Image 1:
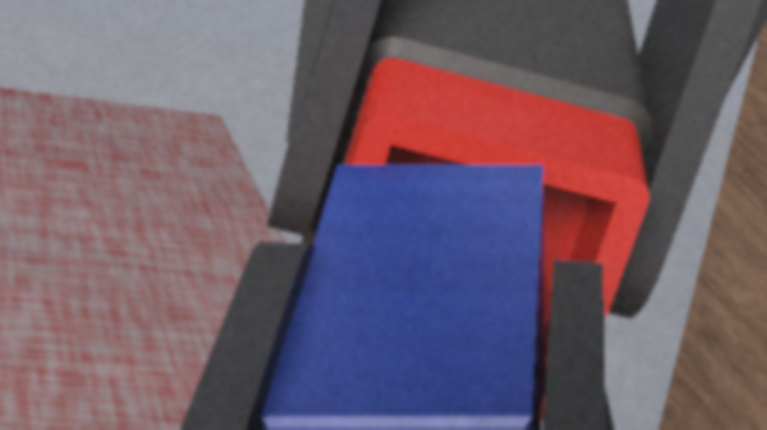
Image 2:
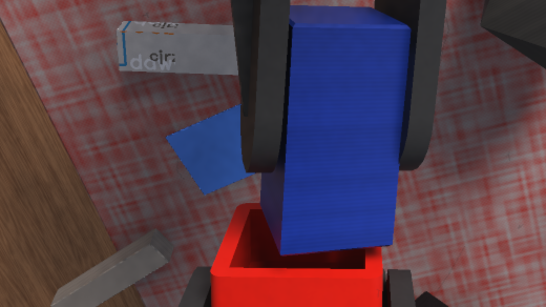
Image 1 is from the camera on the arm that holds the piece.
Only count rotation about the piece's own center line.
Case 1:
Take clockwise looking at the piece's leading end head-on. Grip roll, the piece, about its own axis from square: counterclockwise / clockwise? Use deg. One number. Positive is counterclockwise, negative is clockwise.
-4
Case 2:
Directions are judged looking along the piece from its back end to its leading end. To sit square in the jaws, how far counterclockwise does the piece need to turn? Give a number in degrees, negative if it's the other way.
-4
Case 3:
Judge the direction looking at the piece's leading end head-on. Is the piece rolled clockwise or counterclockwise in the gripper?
Clockwise
